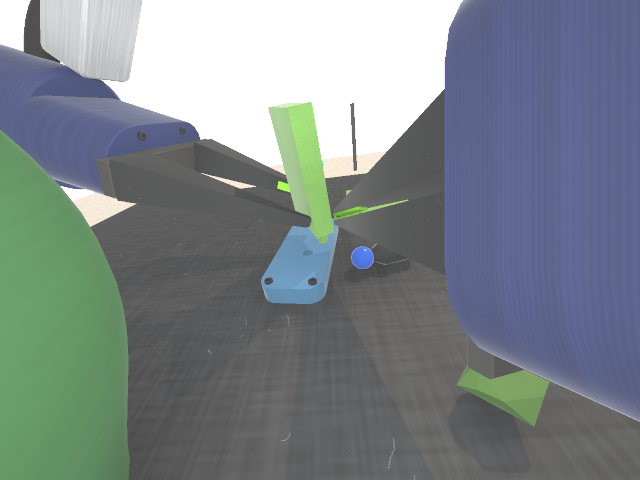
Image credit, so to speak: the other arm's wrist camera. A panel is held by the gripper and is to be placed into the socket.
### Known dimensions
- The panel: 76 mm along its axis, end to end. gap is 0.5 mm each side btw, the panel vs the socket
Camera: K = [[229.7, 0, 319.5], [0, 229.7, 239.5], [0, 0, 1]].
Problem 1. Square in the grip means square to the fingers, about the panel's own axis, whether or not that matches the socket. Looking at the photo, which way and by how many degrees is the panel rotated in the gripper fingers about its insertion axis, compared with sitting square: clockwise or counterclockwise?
counterclockwise, 29°
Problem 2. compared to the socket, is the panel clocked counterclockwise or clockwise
counterclockwise
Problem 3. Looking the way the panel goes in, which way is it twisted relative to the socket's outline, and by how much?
Counterclockwise, 31°
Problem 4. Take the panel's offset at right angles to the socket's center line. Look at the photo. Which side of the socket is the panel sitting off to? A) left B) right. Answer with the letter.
B
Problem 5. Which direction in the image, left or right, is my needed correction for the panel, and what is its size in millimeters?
Left, 2.8 mm
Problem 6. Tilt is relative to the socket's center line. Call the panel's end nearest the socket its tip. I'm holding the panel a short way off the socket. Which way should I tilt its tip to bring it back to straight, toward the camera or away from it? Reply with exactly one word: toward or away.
toward
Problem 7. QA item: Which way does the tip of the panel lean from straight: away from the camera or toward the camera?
The tip leans 4° away from the camera.
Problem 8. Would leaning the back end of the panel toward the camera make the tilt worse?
Yes
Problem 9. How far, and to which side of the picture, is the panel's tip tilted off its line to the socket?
3° to the right
